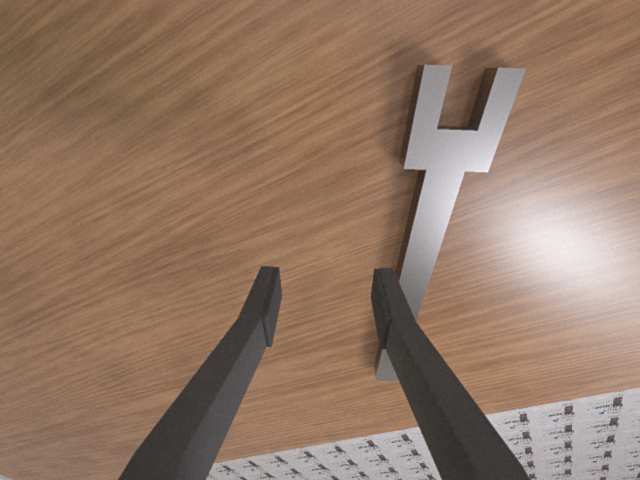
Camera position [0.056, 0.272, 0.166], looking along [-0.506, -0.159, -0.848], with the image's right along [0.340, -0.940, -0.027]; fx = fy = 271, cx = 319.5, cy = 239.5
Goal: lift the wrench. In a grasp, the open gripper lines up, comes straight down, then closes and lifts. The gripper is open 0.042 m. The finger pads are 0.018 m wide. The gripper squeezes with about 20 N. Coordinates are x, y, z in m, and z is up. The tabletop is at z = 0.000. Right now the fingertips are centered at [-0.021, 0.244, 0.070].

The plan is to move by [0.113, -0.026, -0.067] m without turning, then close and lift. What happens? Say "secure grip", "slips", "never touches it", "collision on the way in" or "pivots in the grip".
never touches it

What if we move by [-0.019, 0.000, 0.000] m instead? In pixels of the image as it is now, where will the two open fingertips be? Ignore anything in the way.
[270, 308] and [355, 310]

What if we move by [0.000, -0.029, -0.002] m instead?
[339, 296] and [426, 297]

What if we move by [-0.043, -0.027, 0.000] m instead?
[306, 349] and [381, 351]

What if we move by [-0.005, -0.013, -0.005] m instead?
[305, 289] and [390, 291]
